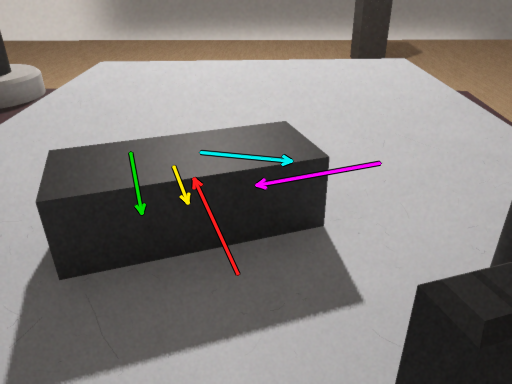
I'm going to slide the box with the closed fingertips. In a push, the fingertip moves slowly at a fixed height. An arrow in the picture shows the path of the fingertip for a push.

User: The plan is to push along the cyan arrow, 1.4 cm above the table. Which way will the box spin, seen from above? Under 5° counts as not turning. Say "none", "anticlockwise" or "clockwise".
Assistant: clockwise
